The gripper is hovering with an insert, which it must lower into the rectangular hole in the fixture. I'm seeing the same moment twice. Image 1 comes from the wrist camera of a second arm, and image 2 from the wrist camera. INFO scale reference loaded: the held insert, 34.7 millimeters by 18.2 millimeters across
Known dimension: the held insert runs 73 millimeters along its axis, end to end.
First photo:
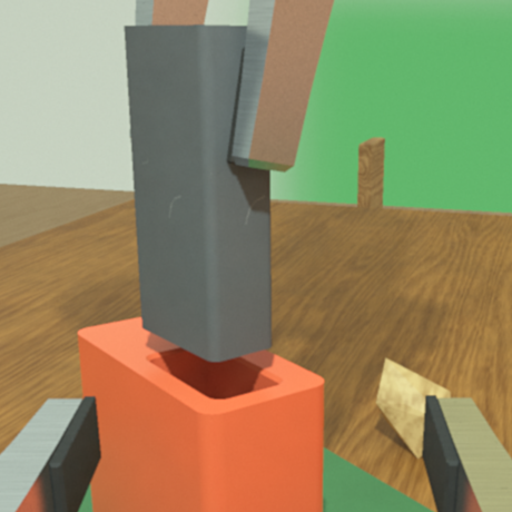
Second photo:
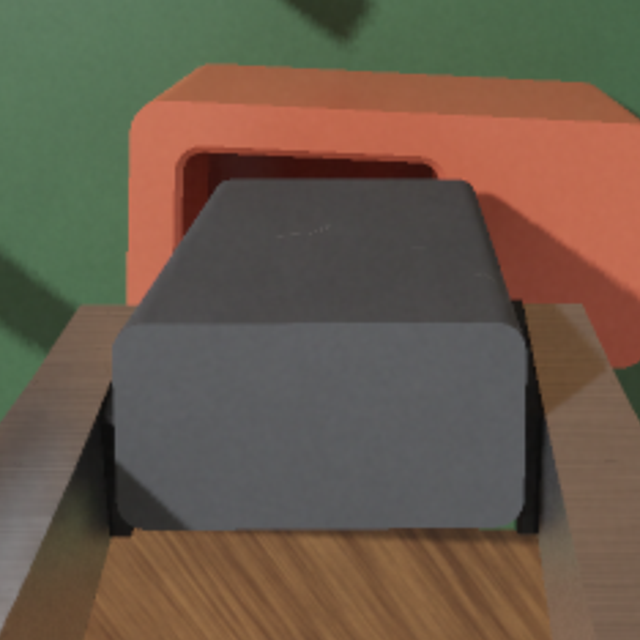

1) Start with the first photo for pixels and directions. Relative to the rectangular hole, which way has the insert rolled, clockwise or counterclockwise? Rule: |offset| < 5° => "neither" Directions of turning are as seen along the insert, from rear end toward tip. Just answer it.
neither

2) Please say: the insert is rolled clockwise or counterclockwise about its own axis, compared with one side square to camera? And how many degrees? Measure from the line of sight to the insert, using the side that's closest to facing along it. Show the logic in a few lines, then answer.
Across its tip, its midline runs from (173, 343) to (234, 329)
Square to the camera, that would run from (168, 337) to (241, 335)
So it's rolled about 33° counterclockwise
Final answer: 33° counterclockwise

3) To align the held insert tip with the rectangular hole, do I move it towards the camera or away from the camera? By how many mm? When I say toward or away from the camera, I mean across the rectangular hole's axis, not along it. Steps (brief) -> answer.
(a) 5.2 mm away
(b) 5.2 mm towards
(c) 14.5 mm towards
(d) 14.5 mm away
Tip at (205, 336), rectangular hole at (212, 368)
Gap along the axis ≈ 6.8 mm
Pushed straight in, it lands at (206, 361)
Its miss has a component of 7.3 px away from the camera
Scale that way ≈ 1.41 px/mm
Offset = 7.3 / 1.41 = 5.2 mm
Final answer: b
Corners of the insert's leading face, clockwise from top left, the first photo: (138, 326), (197, 313), (276, 346), (213, 363)
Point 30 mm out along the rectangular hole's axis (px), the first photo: (208, 250)
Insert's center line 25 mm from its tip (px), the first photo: (201, 238)
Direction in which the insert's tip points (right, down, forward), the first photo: [-0.01, 0.95, 0.32]
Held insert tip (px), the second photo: (345, 246)
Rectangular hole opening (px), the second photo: (309, 225)
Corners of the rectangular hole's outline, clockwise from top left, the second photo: (182, 152), (440, 164), (433, 296), (179, 285)
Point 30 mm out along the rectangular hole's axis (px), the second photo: (295, 275)
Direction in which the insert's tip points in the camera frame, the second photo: [-0.03, -0.17, 0.98]
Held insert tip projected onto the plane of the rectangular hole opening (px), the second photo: (347, 236)
